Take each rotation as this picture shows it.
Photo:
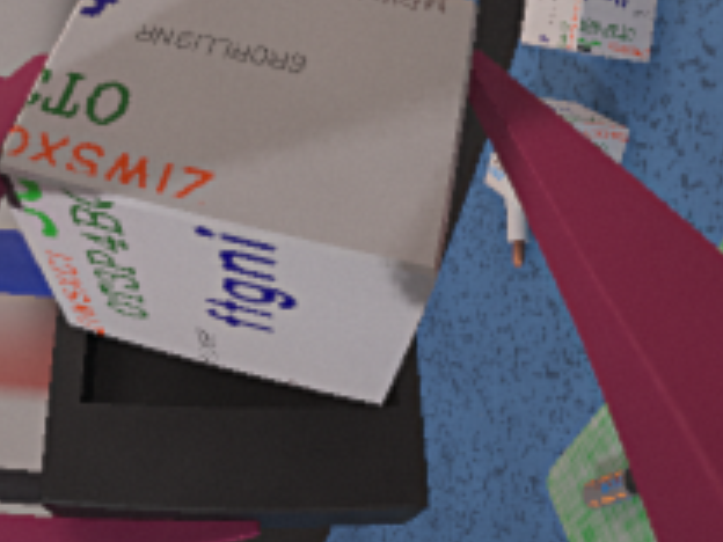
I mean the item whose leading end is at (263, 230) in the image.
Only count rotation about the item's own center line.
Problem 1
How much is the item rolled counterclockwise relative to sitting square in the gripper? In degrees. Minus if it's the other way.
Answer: -15
